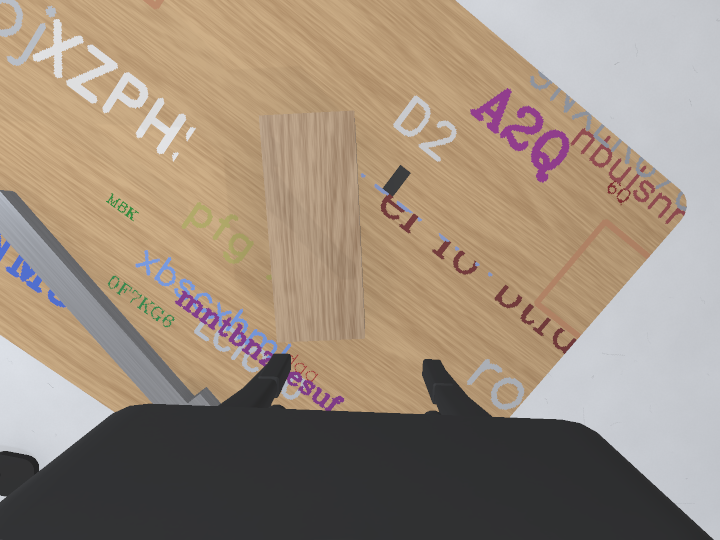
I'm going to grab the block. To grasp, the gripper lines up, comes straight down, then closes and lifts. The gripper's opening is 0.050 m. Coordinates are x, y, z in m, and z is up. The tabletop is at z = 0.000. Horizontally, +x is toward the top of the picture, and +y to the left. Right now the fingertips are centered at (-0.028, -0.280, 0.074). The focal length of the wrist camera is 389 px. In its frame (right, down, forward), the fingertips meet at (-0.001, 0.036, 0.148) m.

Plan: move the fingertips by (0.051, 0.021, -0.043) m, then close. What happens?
It's held firmly, and lifts cleanly.
